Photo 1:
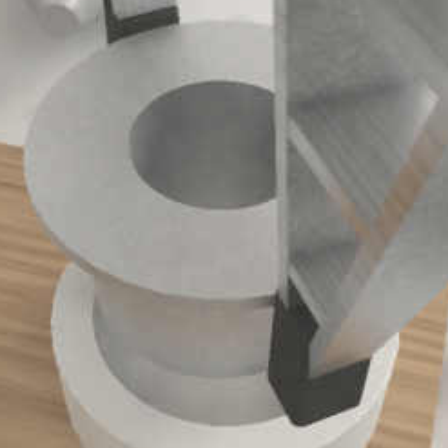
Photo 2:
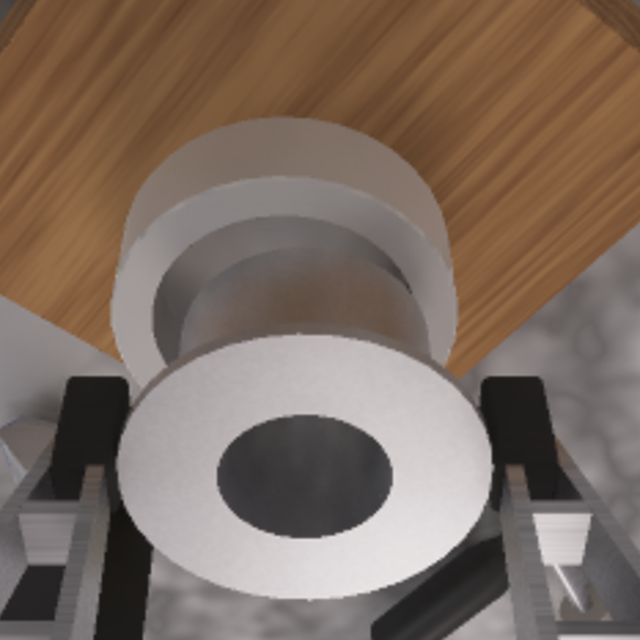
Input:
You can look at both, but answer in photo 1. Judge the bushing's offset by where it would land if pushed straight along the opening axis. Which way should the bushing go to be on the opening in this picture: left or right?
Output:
right
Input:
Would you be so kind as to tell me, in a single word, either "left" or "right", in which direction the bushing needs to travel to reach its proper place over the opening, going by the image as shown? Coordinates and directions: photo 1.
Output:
right
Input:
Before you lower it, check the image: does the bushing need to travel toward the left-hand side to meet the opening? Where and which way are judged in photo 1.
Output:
No
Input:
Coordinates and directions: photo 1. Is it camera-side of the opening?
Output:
No.
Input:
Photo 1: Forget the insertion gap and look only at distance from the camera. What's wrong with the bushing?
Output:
Too far from the camera.
